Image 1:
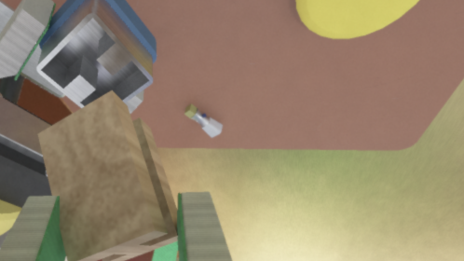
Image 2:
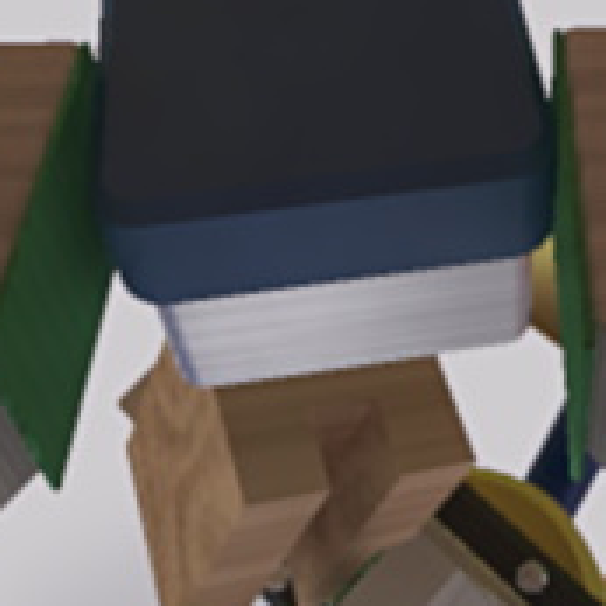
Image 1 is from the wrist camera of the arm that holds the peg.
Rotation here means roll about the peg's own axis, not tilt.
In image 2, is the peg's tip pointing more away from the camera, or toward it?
toward
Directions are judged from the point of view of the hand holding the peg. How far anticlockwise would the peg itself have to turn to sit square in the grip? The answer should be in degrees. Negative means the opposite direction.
-22
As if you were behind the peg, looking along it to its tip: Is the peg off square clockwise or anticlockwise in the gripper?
anticlockwise
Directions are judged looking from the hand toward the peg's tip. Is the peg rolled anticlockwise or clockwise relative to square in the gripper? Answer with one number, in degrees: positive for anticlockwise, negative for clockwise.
22
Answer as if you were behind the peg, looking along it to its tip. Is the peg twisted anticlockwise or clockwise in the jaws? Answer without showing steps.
anticlockwise
